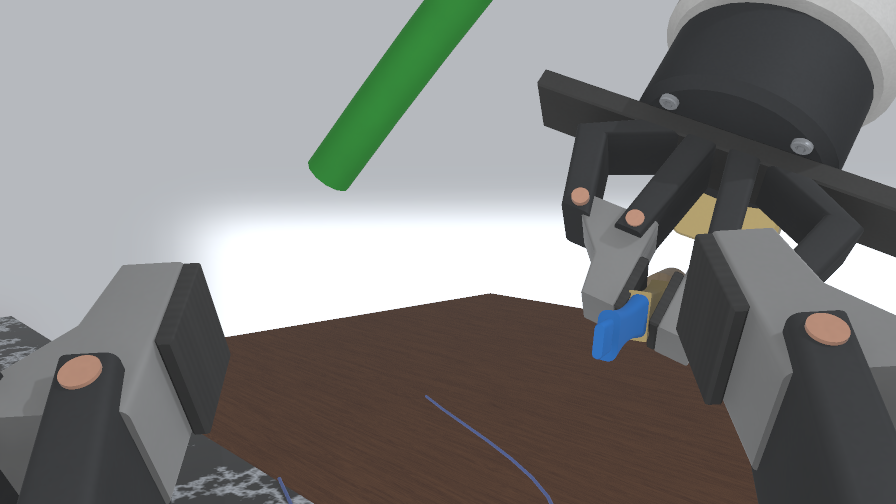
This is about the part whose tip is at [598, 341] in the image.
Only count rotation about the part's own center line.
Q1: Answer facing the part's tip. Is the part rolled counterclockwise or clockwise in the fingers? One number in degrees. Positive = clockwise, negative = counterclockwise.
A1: -16.4
